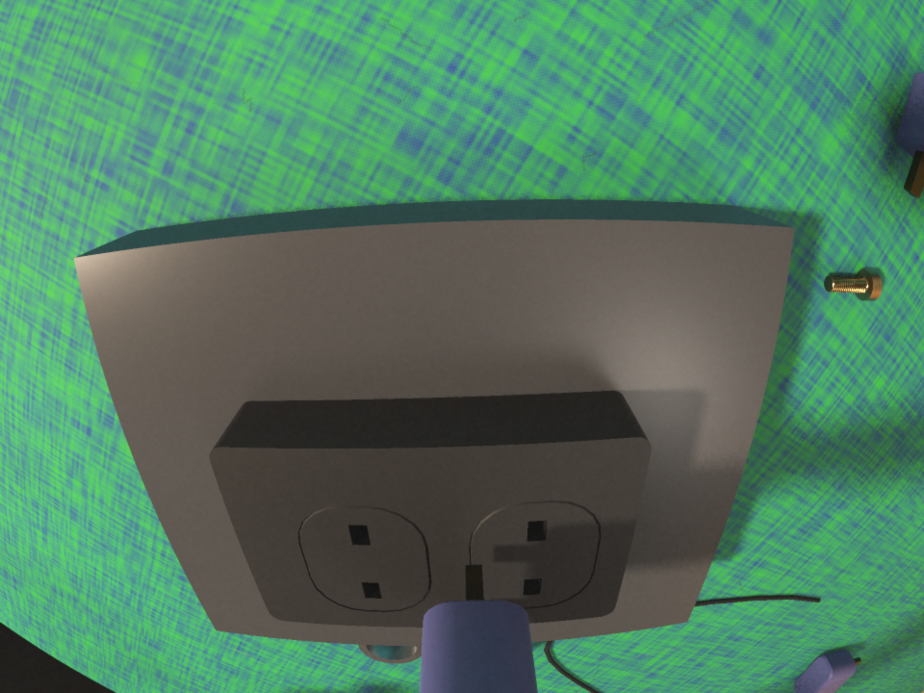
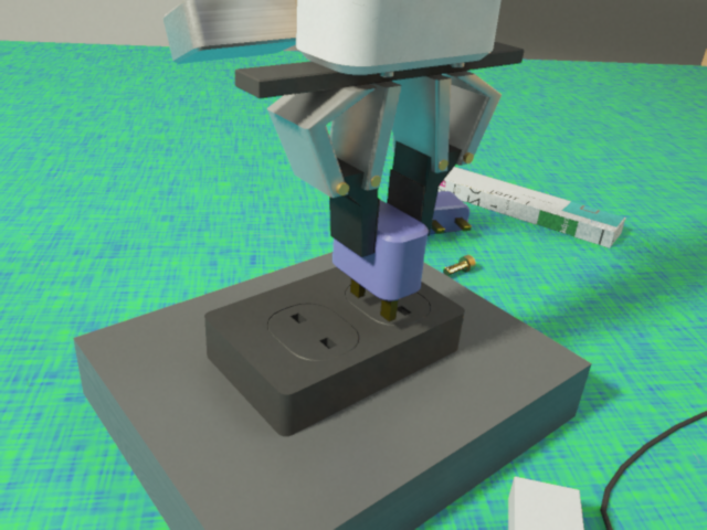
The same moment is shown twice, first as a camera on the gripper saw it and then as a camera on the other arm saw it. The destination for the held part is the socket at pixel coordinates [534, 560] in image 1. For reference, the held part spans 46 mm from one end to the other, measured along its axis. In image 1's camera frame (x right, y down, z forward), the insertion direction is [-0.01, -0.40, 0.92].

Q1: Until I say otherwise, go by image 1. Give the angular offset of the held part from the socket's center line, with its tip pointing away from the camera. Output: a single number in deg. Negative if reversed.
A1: 0
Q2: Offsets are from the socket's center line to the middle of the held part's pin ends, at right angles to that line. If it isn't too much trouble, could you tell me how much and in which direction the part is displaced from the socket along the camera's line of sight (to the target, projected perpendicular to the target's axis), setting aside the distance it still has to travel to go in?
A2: 6 mm away from the camera
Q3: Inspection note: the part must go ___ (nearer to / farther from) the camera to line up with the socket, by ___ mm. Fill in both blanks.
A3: Nearer to, 6 mm
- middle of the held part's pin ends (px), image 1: [472, 599]
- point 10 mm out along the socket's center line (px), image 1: [539, 589]
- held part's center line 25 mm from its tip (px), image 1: [475, 680]
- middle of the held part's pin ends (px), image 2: [372, 306]
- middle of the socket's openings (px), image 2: [387, 299]
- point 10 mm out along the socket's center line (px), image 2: [389, 281]
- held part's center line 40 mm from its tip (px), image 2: [379, 227]
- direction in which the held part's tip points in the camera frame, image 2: [-0.06, 0.87, 0.49]
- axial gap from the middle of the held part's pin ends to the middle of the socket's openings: 6 mm
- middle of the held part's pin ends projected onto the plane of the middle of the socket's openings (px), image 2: [371, 317]
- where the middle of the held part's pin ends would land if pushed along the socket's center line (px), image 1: [472, 581]
